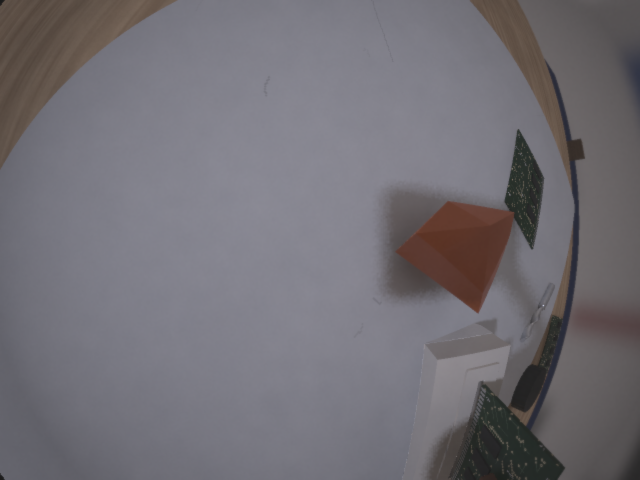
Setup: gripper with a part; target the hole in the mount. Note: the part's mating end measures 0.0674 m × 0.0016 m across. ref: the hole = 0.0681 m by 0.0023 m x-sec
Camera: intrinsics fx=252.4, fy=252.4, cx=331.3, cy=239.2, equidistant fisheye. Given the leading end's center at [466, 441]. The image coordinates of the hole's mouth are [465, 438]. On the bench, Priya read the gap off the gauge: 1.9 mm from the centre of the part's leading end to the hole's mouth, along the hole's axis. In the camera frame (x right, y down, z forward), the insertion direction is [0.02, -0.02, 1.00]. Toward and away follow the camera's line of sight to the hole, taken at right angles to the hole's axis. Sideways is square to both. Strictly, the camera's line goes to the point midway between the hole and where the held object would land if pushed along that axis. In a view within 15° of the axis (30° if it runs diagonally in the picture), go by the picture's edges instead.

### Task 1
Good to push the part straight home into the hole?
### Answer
Yes. It's lined up and straight, so slide it straight in.
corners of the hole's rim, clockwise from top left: [478, 383], [483, 382], [452, 477], [448, 478]
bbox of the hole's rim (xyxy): [448, 382, 483, 478]
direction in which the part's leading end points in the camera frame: [0.02, -0.02, 1.00]
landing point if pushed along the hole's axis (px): [465, 438]
